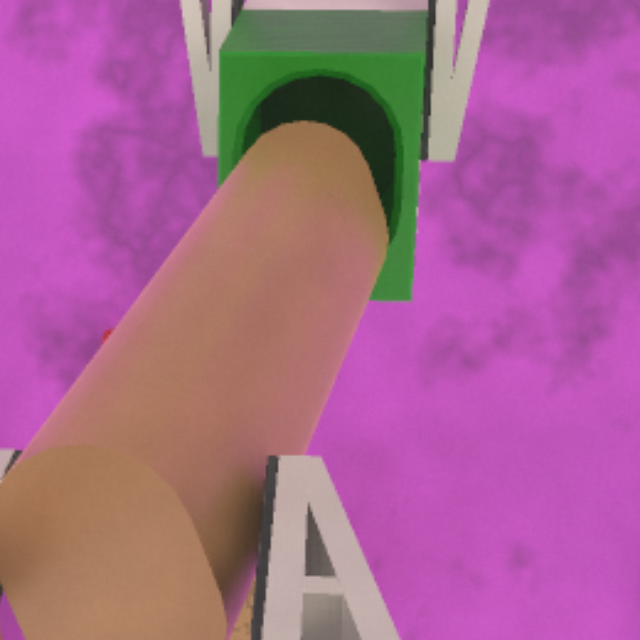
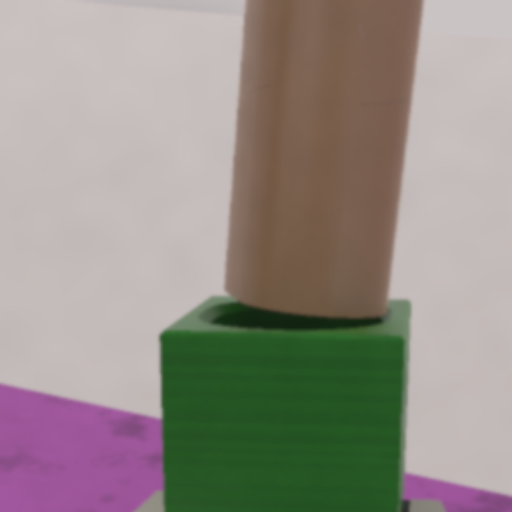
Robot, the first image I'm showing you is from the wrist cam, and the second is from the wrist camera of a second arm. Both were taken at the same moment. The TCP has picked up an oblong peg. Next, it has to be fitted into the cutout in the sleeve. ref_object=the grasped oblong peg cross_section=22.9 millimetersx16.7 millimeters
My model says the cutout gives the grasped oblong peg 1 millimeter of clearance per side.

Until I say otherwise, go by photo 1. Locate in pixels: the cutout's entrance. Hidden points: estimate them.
(317, 180)
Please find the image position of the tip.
(312, 213)
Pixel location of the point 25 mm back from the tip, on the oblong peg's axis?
(277, 276)
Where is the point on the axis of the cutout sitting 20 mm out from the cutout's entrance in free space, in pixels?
(305, 228)
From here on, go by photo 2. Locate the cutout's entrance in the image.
(296, 313)
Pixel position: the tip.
(303, 300)
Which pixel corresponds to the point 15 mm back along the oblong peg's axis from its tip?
(317, 158)
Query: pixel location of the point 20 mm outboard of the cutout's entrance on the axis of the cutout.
(298, 117)
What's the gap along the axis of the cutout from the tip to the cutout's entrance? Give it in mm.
1.0 mm
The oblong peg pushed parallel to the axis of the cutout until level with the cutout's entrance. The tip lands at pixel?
(303, 309)
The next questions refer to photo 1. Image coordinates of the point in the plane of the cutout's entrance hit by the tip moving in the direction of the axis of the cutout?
(313, 210)
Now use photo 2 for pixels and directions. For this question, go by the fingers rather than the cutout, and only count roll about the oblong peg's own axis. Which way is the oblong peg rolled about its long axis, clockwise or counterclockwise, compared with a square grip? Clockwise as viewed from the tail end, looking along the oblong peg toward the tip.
Counterclockwise
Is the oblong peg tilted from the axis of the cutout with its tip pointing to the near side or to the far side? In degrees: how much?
Far side, 1°
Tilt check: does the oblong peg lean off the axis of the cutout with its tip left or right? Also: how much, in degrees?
Left, 5°
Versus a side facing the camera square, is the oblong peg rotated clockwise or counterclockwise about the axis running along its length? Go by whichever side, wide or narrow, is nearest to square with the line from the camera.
Counterclockwise
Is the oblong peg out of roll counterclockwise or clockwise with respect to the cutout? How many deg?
Counterclockwise, 21°
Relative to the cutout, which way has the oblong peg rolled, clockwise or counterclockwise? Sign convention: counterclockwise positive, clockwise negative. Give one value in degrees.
21
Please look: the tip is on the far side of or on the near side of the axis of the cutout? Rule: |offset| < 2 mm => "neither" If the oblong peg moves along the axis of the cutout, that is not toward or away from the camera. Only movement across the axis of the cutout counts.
Far side
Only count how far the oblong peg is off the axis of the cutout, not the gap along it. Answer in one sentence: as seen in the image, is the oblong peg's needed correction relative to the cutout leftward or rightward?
Its needed correction is leftward.
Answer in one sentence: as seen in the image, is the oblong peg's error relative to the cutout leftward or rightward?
Its error is rightward.
